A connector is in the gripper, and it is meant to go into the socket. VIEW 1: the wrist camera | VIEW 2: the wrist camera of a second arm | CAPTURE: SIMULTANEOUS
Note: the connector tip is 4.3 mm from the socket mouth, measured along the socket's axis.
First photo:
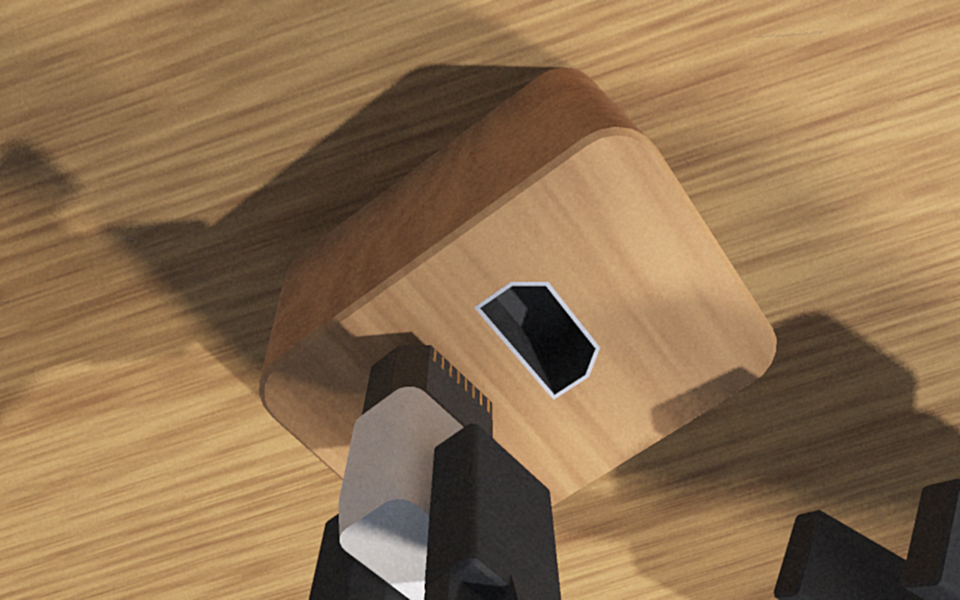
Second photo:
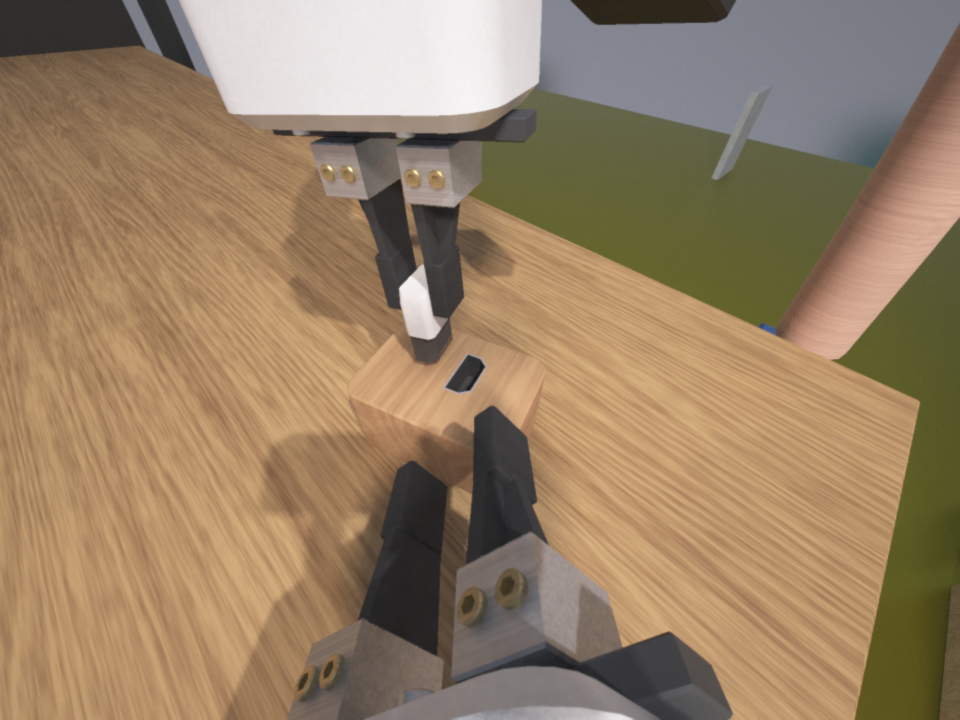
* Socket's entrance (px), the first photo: (544, 335)
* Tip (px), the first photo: (439, 389)
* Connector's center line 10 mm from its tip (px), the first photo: (436, 426)
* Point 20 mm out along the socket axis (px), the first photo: (566, 401)
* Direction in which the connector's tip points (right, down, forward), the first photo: [0.00, -0.50, 0.86]
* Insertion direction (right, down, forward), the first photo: [-0.10, -0.47, 0.88]
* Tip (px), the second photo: (436, 347)
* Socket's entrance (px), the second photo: (467, 374)
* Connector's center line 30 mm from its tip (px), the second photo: (426, 296)
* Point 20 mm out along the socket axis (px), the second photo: (467, 344)
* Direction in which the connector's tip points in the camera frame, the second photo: [0.06, 0.73, 0.68]
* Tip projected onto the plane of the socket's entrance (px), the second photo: (437, 353)
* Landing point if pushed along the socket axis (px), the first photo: (437, 376)
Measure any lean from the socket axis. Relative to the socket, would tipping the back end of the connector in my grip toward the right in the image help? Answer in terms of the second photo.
Yes
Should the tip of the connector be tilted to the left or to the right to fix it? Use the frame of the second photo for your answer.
The tip should be tilted to the left.
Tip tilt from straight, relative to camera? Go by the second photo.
5° toward the camera.
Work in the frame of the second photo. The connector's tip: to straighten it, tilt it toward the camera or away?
Away, by 5°.
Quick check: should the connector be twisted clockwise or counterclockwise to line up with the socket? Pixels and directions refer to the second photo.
clockwise
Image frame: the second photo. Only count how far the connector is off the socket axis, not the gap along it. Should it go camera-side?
Yes.
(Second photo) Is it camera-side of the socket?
No.
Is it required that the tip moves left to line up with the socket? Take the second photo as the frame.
No
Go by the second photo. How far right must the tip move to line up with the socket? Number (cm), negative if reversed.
1.4
